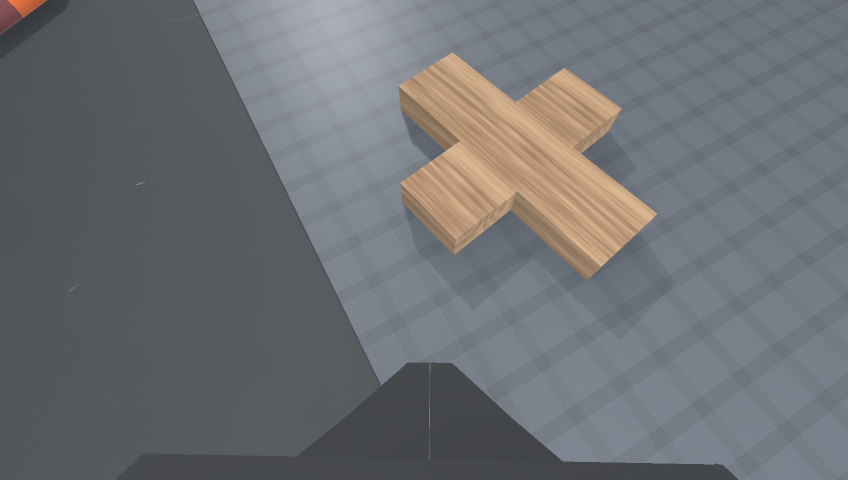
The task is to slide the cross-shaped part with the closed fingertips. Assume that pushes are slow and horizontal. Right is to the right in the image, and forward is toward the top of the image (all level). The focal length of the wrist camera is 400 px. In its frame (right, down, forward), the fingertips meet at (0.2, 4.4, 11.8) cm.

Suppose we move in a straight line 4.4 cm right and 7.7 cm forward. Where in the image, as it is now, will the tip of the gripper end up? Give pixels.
(546, 172)

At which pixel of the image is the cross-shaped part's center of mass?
(512, 155)

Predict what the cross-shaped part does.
It slides, and turns counterclockwise by about 20° (seen from above).

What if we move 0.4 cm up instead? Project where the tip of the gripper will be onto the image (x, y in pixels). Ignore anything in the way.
(429, 387)

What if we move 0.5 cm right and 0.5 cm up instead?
(447, 387)

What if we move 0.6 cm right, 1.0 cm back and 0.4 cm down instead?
(451, 426)

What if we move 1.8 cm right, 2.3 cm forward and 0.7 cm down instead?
(484, 317)
